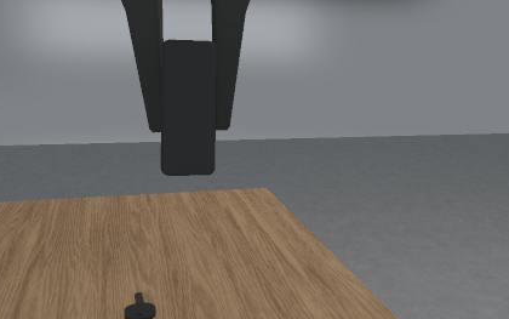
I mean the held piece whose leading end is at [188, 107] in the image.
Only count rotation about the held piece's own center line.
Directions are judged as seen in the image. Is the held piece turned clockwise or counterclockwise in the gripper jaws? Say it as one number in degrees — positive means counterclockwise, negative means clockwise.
-2
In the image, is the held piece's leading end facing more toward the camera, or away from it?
Toward
